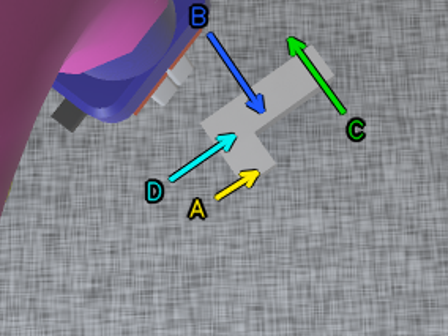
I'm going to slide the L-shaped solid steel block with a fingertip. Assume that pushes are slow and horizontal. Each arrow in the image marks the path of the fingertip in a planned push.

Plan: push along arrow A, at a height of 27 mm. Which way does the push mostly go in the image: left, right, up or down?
right

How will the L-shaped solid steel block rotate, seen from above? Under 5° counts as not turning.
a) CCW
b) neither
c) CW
a
